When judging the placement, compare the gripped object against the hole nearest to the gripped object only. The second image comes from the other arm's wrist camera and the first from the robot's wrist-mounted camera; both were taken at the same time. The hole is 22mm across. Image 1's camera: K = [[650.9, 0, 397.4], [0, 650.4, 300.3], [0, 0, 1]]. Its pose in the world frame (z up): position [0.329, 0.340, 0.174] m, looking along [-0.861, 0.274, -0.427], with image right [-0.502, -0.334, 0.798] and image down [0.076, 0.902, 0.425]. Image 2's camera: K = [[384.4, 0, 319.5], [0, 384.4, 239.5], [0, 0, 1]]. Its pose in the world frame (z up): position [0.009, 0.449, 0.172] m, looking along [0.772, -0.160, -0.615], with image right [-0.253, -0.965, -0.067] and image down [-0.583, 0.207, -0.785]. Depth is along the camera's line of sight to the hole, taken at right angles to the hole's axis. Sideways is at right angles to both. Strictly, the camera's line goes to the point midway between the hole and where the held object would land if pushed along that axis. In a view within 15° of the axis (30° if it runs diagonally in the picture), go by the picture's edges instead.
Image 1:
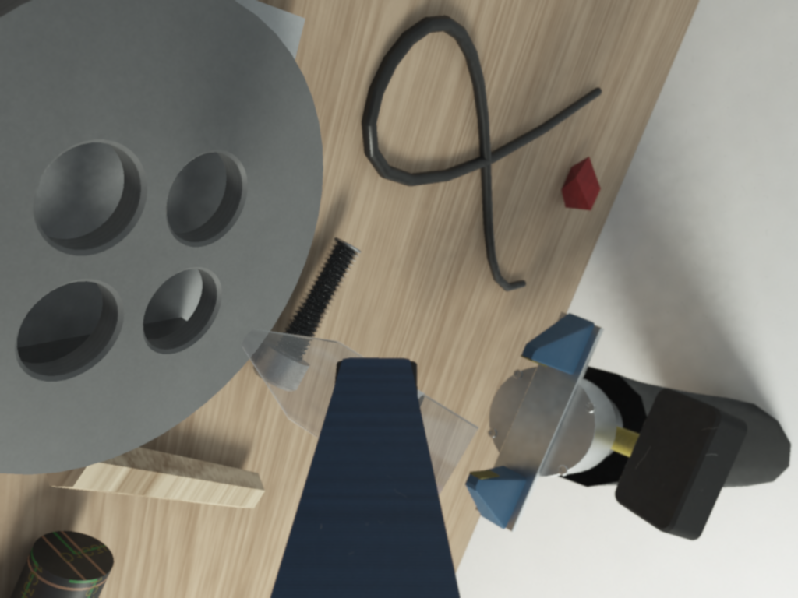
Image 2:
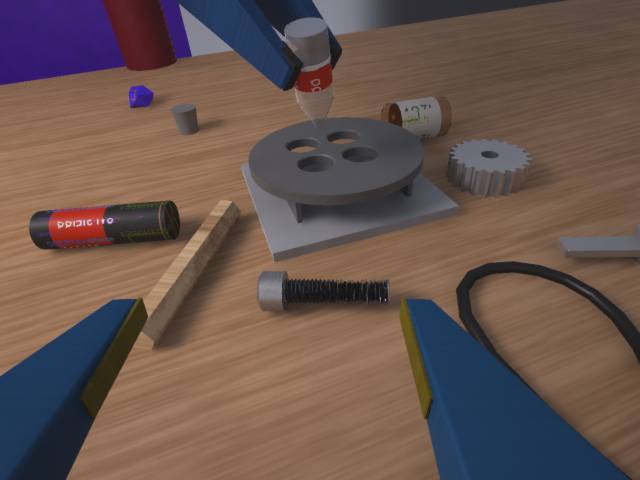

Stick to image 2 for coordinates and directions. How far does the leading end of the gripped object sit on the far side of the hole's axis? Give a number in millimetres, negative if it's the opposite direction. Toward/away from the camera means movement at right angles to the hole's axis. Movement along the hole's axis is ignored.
1.8
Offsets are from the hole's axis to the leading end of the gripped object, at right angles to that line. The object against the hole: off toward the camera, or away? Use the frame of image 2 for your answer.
away
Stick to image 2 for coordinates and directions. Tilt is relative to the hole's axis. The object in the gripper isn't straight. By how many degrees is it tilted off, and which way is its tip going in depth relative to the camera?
13°, tip away from the camera
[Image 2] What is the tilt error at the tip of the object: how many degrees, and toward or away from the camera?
13° away from the camera
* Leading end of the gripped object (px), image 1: (249, 338)
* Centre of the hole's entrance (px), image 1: (184, 311)
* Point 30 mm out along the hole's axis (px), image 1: (271, 368)
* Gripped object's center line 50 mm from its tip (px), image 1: (437, 458)
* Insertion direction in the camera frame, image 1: [-0.80, -0.43, 0.43]
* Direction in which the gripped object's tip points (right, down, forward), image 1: [-0.84, -0.50, 0.20]
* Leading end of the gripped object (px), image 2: (319, 125)
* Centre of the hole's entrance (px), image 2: (316, 162)
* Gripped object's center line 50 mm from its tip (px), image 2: (306, 36)
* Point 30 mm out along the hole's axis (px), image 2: (312, 113)
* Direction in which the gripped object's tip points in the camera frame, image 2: [0.12, 0.62, 0.78]
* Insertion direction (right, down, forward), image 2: [0.07, 0.79, 0.62]
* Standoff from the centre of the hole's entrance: 22.3 mm
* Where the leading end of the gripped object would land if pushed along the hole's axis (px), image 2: (321, 160)
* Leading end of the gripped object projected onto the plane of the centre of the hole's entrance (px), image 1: (184, 297)
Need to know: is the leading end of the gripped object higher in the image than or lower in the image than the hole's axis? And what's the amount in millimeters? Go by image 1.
Higher, 2.9 mm
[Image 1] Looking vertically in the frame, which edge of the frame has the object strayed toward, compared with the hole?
The top edge
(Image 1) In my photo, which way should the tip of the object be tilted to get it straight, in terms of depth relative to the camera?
Away from the camera
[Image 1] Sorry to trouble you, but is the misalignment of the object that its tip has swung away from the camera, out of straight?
No
